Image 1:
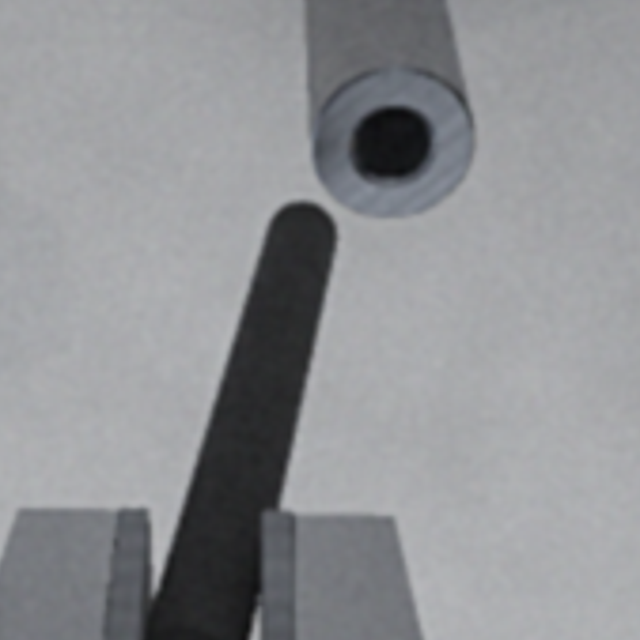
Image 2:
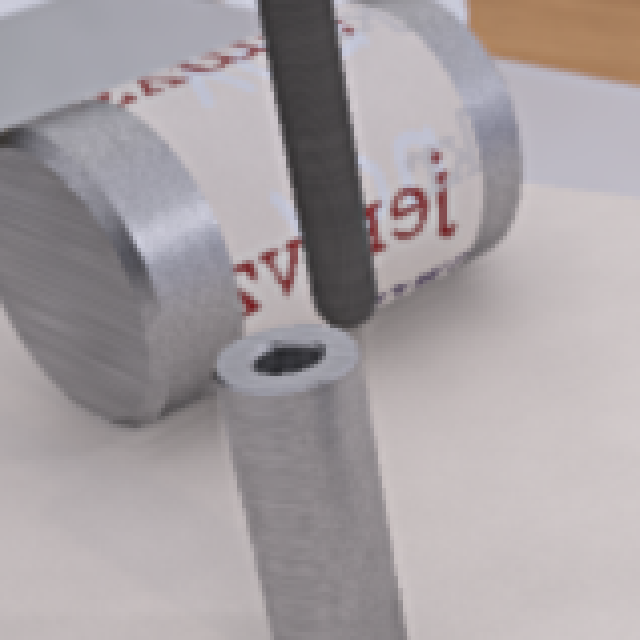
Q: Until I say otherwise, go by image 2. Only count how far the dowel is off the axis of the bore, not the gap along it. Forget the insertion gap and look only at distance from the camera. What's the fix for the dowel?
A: Move it away from the camera.
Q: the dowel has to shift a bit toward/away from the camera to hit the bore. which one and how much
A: away, 6.2 mm
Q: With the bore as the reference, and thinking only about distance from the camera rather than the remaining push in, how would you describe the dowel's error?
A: Closer to the camera than the target
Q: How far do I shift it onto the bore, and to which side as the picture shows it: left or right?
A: 6.8 mm to the left
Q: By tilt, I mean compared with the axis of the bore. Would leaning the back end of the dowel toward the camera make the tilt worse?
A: Yes
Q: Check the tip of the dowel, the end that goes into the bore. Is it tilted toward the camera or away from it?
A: Away from it
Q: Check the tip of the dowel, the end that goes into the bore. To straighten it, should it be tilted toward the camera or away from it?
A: Toward the camera
